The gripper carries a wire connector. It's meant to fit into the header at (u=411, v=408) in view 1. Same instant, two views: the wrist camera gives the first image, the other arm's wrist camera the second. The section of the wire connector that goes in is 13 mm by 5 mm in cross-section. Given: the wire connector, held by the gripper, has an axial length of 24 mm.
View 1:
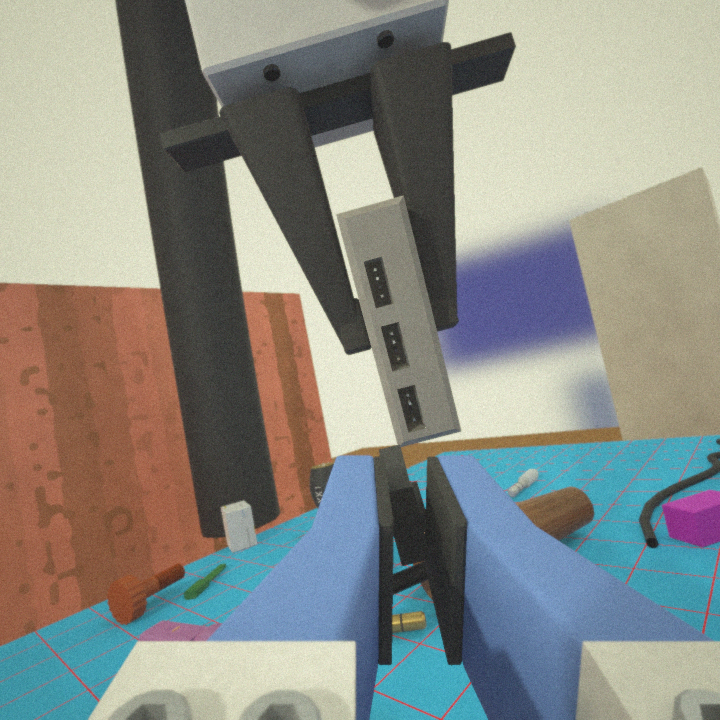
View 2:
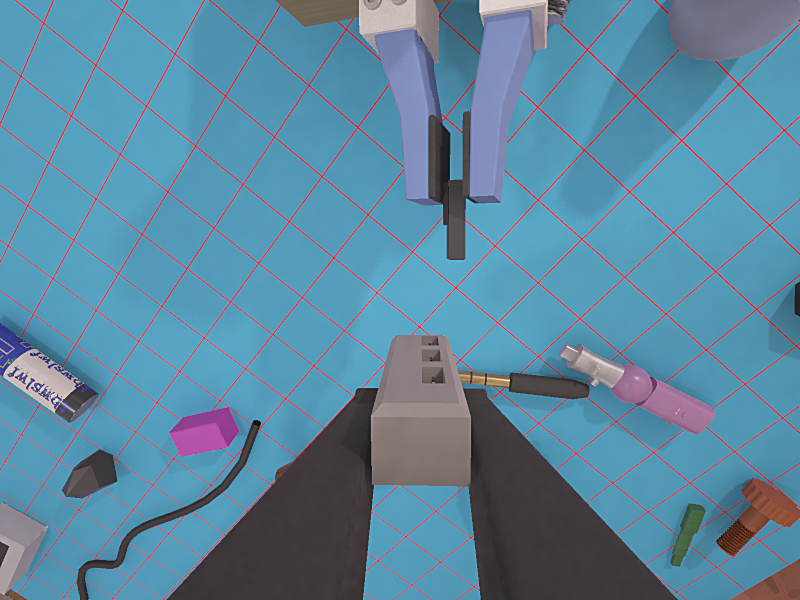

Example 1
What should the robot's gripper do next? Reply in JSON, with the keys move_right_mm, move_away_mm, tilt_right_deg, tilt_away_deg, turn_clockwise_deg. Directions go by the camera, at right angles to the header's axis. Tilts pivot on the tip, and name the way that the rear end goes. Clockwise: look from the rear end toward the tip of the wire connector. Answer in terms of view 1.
{"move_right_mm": 8.7, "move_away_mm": -6.6, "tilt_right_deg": 0, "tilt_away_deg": -1, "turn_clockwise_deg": 0}
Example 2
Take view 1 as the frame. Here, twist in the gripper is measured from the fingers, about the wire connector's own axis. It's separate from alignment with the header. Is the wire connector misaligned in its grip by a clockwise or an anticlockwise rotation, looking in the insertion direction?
Anticlockwise
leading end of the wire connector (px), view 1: (396, 472)
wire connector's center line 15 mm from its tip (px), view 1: (402, 503)
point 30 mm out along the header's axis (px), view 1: (427, 442)
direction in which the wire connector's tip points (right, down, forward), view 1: [0.00, -0.16, 0.99]
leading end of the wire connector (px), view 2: (455, 259)
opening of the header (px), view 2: (429, 340)
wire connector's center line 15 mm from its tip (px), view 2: (455, 211)
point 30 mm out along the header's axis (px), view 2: (429, 243)
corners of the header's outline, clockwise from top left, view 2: (421, 336), (437, 336), (439, 345), (421, 345)
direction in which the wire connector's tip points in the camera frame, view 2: [0.01, 0.99, 0.11]
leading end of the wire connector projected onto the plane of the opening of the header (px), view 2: (455, 335)
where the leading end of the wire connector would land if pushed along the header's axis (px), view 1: (389, 439)
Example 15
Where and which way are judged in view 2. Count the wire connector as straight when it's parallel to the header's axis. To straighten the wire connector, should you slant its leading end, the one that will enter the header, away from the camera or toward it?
away
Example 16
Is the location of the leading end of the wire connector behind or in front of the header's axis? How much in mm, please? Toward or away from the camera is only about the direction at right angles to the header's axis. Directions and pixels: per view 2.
7.4 mm behind
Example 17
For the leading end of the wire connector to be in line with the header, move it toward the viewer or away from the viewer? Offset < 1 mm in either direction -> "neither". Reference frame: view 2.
toward
